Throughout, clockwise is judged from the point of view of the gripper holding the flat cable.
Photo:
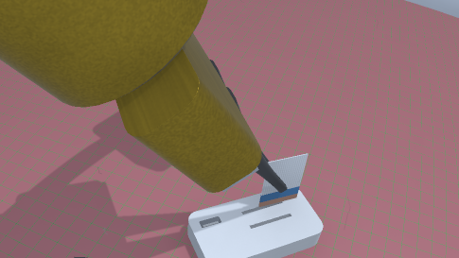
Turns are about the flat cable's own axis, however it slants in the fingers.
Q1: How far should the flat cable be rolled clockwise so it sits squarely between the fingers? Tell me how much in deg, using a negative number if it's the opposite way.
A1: 0
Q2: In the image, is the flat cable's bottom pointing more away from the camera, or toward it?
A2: away
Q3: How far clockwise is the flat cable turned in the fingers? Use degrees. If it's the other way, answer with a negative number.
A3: 0
